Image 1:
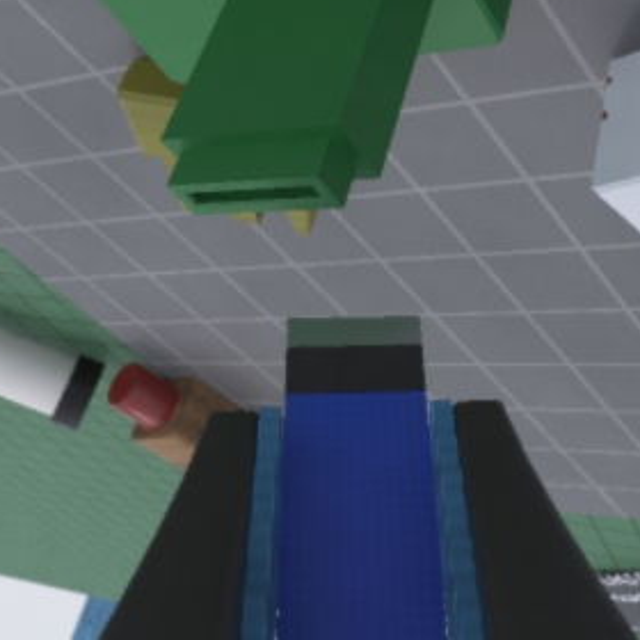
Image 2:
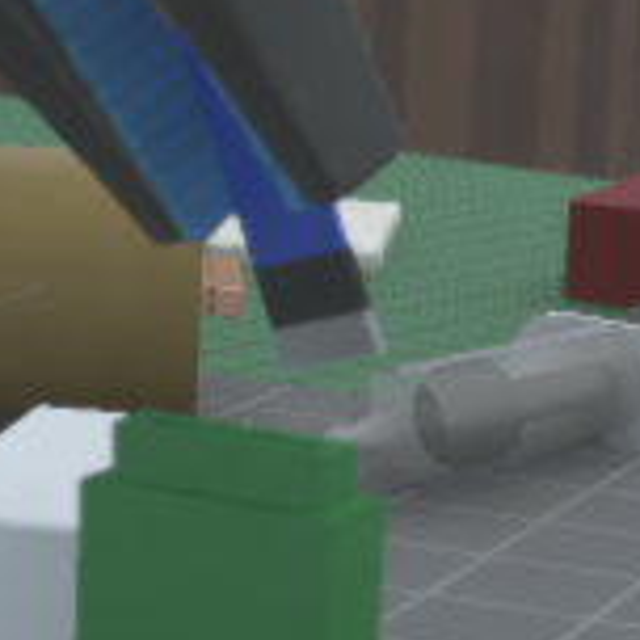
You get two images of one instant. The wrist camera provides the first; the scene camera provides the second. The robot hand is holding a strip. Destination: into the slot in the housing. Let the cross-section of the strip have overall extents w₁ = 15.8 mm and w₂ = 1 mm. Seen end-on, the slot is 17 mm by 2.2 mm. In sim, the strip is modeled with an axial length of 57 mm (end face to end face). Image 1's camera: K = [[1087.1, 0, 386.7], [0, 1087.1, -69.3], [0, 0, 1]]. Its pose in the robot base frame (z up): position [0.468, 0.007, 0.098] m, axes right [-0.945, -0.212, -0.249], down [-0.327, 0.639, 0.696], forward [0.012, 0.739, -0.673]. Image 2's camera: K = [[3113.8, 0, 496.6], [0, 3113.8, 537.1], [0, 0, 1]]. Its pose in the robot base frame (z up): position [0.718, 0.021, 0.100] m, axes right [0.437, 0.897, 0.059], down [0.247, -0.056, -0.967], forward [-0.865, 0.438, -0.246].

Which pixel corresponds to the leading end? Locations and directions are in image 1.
(353, 319)
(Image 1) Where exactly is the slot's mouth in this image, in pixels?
(252, 196)
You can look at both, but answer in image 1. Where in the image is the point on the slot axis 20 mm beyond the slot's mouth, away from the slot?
(184, 372)
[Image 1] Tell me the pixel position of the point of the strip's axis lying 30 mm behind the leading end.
(360, 580)
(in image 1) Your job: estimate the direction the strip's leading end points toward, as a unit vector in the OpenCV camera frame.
[-0.05, -0.54, 0.84]
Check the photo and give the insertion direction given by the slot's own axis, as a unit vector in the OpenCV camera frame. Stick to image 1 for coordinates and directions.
[0.25, -0.70, 0.67]
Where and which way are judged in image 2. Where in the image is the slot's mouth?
(234, 431)
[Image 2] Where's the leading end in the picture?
(334, 360)
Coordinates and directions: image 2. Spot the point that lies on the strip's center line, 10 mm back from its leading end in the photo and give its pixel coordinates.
(300, 257)
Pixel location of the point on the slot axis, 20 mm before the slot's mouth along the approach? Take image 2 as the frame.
(244, 199)
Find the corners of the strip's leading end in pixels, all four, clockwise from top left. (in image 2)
(285, 371), (293, 367), (386, 350), (377, 353)
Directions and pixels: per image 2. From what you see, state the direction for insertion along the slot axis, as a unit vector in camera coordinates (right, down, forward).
[-0.06, 0.97, 0.25]
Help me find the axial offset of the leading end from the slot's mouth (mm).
2.5 mm
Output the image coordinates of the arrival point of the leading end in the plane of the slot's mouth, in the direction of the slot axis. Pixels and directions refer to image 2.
(333, 387)
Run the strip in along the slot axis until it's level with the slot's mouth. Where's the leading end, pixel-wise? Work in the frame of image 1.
(359, 300)
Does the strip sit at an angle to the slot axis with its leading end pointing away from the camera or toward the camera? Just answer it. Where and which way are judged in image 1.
Away
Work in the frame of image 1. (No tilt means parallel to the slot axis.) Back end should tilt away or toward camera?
away
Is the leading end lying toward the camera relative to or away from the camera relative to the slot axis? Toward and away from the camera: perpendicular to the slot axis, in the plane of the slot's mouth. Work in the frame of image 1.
Away
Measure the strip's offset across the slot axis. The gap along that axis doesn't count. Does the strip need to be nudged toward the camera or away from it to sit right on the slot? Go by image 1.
Toward it
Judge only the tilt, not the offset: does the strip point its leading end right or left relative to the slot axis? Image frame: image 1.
Left
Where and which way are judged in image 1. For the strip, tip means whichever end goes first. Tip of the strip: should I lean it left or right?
Right.
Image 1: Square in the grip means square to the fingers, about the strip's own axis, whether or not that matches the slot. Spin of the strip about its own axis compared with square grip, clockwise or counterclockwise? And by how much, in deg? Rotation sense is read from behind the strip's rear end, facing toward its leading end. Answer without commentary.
Clockwise, 2°
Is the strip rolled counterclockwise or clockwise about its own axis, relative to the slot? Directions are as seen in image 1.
Clockwise
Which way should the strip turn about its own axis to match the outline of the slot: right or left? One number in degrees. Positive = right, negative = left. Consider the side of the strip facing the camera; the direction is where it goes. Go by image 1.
-28
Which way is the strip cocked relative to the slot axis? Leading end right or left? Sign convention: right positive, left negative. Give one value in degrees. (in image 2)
21
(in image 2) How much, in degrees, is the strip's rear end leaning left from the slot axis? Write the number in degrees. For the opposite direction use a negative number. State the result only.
21
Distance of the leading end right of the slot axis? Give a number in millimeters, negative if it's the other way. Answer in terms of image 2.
8.6
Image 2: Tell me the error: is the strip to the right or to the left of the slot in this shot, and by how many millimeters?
To the right, 8.6 millimeters
